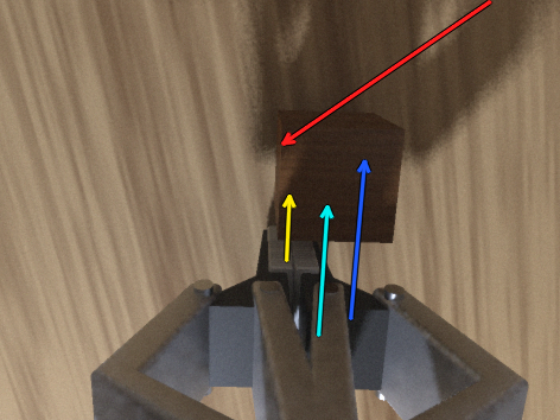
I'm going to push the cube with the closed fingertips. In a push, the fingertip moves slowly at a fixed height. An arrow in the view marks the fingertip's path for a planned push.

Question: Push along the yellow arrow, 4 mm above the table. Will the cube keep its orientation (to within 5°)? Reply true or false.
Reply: false
